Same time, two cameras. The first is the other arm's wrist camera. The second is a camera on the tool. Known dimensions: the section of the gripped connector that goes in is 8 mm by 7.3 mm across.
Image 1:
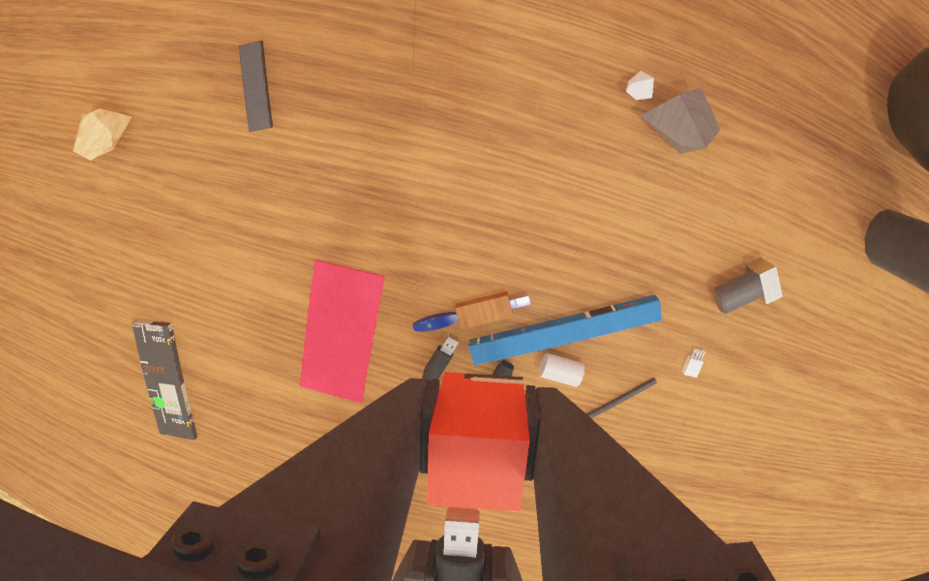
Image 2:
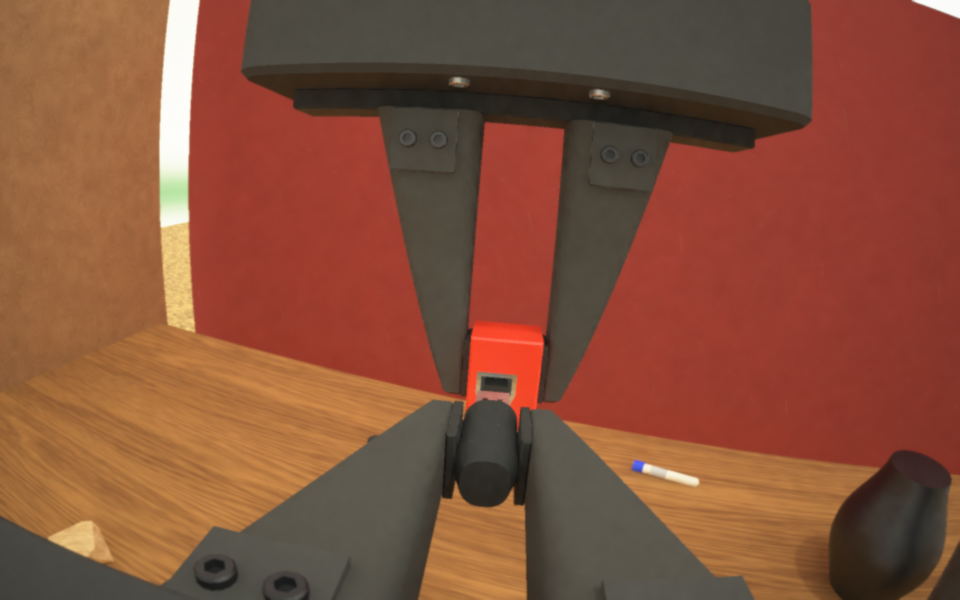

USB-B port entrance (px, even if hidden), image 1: (468, 470)
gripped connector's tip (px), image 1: (463, 511)
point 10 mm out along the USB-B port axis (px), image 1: (466, 504)
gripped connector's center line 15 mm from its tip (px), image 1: (460, 555)
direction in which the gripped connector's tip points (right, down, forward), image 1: [0.05, -0.97, -0.25]
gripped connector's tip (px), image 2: (492, 404)
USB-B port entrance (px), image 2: (495, 390)
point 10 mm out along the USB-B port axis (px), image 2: (494, 405)
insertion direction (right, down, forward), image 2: [0.06, -0.21, 0.98]
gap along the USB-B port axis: 11.8 mm
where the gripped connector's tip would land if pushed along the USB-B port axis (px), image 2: (493, 387)
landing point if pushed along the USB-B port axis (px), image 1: (465, 472)
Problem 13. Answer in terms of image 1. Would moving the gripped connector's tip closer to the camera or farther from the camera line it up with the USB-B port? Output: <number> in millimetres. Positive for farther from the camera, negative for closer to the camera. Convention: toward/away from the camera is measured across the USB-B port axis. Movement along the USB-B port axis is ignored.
0.8
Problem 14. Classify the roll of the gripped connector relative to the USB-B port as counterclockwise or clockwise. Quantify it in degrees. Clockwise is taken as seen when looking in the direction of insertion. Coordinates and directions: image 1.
0°
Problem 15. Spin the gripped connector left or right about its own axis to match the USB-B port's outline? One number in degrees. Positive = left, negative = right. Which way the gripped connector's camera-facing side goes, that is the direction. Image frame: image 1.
0
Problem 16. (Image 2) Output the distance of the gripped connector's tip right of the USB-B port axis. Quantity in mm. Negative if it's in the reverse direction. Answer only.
-0.6
